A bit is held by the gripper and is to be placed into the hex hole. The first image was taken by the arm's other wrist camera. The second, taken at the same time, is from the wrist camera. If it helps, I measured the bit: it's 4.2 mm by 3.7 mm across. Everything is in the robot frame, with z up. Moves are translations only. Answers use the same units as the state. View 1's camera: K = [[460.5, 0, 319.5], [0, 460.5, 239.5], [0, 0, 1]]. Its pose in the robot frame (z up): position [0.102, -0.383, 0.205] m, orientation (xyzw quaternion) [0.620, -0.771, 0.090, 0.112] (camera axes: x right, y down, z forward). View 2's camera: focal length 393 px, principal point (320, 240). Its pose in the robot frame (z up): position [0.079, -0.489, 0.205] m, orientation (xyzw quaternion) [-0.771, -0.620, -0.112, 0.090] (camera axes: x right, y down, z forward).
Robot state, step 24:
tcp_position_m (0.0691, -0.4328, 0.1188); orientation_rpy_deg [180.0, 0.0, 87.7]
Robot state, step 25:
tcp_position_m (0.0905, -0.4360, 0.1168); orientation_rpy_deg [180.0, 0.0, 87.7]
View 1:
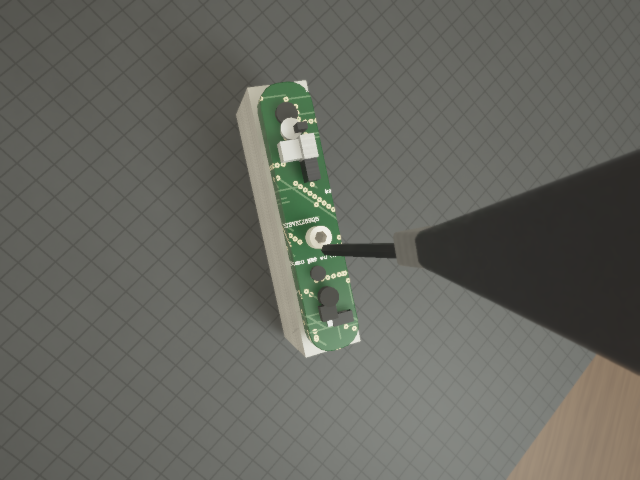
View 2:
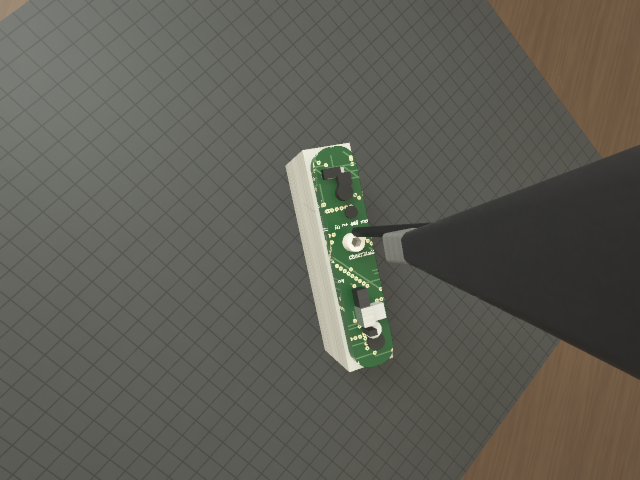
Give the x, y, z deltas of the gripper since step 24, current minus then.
(0.0214, -0.0032, -0.0020)
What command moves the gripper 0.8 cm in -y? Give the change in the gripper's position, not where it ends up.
(0.0000, -0.0080, 0.0000)
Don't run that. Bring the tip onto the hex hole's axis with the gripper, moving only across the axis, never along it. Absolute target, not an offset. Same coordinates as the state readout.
(0.0949, -0.4358, 0.1168)
